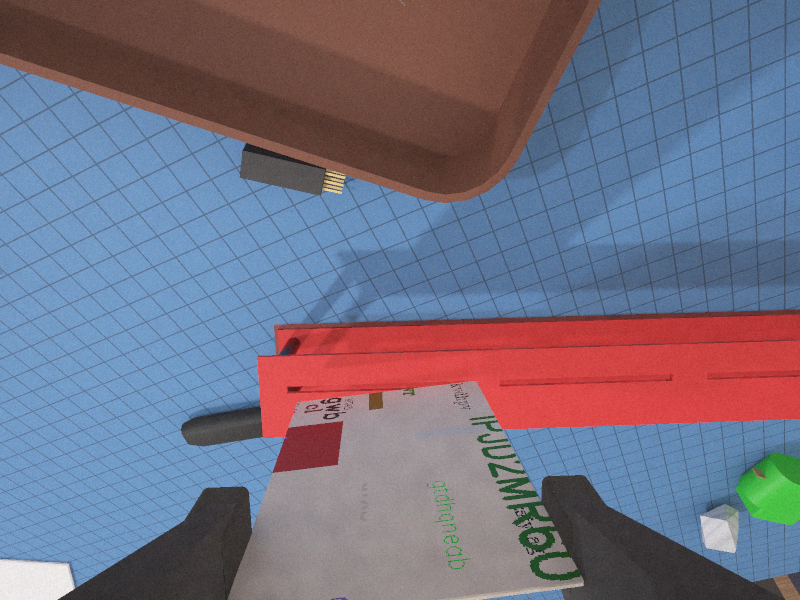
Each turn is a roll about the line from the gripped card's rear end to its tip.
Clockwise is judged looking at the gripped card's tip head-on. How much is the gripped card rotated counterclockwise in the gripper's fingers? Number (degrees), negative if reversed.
-5
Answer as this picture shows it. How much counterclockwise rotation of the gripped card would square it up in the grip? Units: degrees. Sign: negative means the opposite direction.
-5
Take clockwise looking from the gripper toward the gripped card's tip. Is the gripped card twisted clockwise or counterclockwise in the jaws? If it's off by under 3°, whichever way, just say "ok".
counterclockwise
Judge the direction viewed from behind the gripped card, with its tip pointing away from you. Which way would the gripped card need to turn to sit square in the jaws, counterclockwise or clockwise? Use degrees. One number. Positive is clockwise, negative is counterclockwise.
+5
